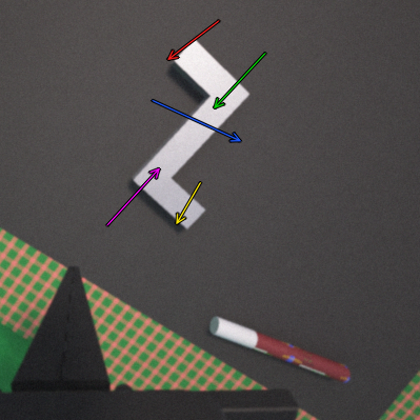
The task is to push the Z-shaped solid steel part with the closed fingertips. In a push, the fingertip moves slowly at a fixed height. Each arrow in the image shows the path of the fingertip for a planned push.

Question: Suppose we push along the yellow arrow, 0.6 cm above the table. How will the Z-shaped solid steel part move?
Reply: It slides, and turns clockwise by about 10° (seen from above).
